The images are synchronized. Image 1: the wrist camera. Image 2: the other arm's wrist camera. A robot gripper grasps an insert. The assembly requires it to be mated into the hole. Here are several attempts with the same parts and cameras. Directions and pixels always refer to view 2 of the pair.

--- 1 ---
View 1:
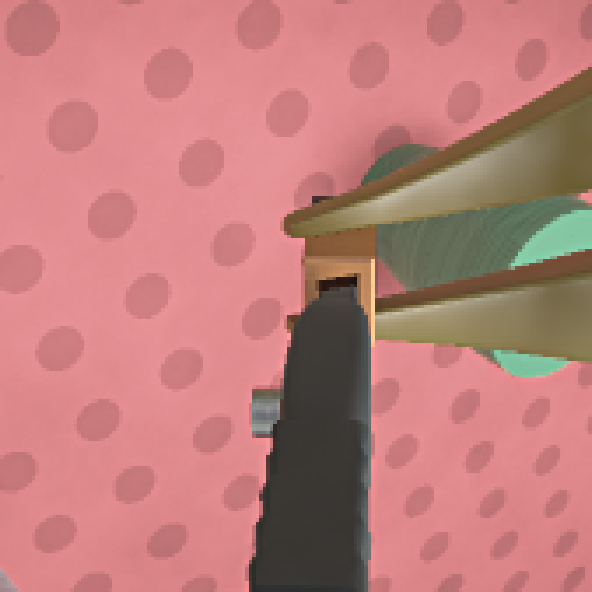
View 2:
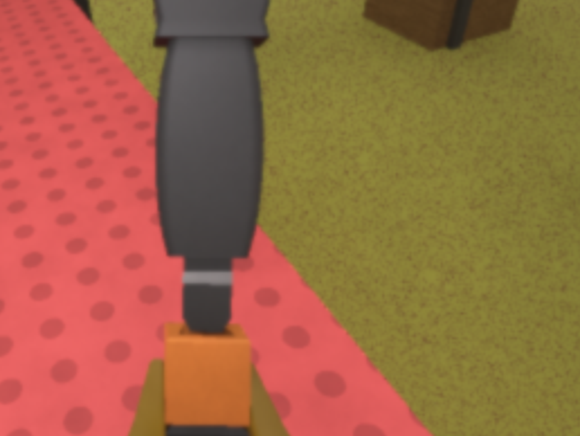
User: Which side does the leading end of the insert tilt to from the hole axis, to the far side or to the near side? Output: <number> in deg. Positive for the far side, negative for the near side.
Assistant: 0.0
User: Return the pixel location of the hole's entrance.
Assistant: (205, 330)
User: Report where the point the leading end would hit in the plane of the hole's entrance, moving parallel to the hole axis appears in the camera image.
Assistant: (205, 330)

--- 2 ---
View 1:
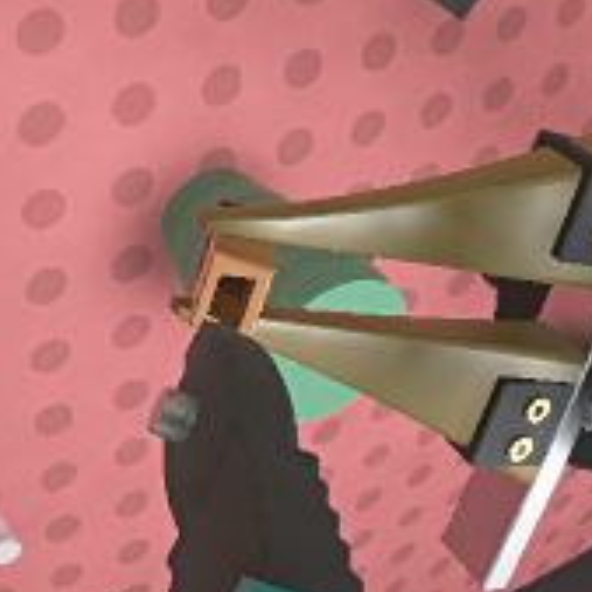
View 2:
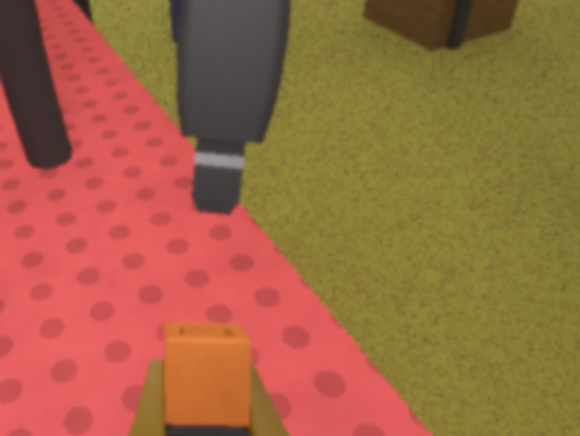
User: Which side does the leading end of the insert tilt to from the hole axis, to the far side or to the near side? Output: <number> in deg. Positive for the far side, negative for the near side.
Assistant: 5.6
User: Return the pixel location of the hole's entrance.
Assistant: (205, 330)
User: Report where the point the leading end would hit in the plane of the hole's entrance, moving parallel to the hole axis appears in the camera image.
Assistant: (212, 324)

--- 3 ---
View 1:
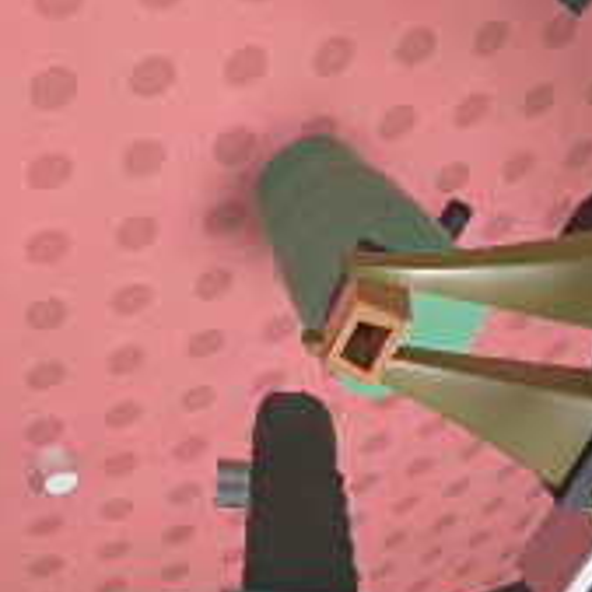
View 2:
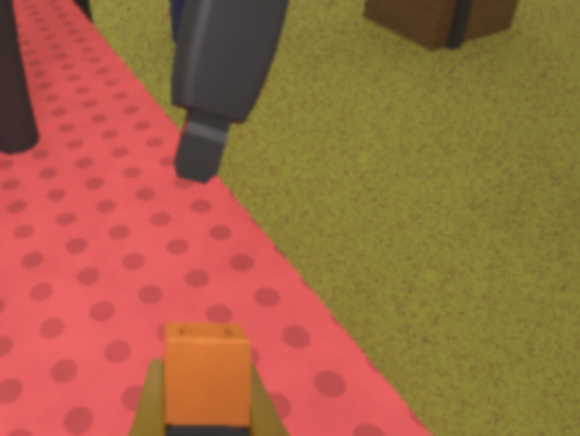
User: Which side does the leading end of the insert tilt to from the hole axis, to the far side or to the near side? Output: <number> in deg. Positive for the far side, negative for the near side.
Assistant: -2.1
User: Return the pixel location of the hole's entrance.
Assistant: (205, 330)
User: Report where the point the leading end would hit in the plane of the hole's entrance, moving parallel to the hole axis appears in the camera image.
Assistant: (187, 314)

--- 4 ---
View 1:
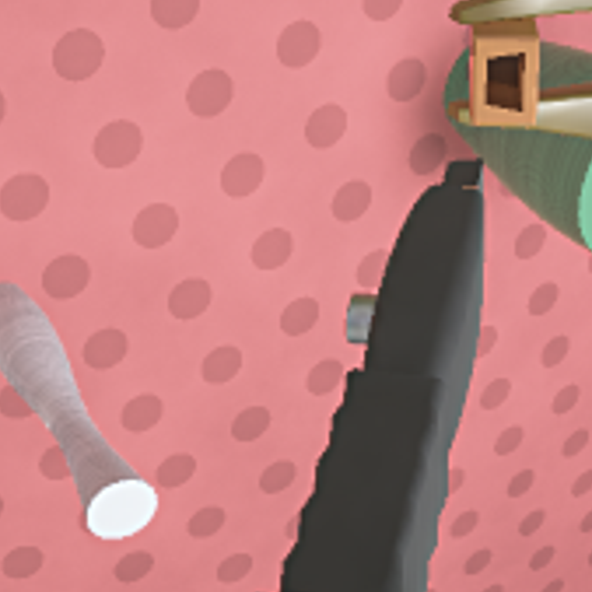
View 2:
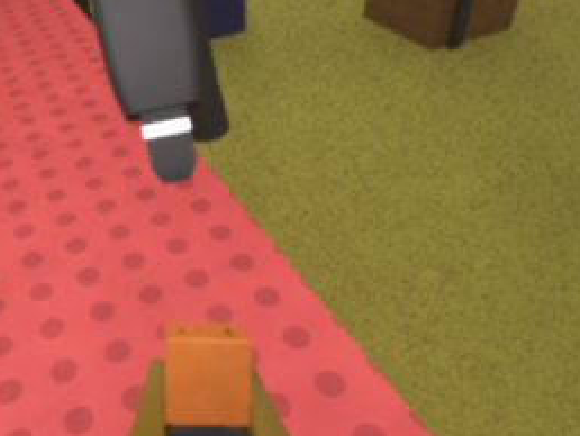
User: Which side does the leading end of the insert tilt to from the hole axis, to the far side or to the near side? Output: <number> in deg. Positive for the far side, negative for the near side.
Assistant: -7.6
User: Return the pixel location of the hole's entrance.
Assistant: (205, 330)
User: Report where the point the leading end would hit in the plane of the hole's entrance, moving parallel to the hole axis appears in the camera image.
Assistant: (175, 320)

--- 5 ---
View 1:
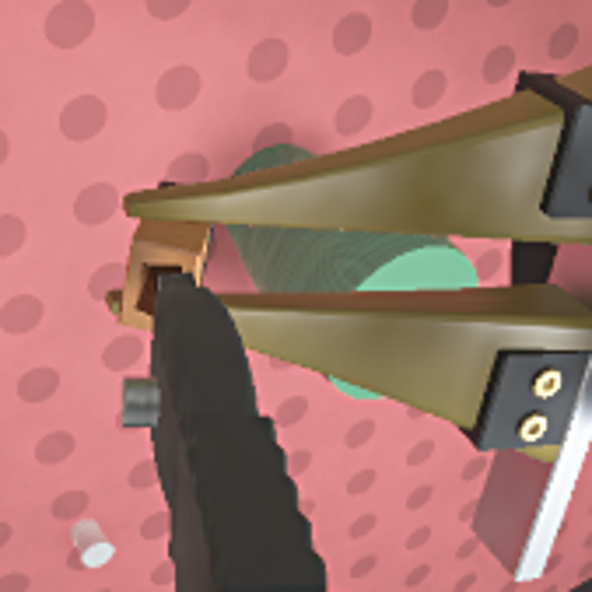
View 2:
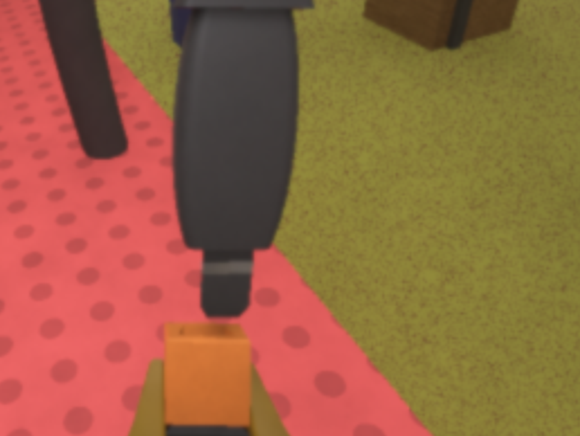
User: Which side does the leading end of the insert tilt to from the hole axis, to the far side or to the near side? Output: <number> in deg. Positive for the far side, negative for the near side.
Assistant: 13.7
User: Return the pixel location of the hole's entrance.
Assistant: (205, 330)
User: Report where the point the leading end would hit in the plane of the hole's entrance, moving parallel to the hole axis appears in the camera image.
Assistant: (220, 334)
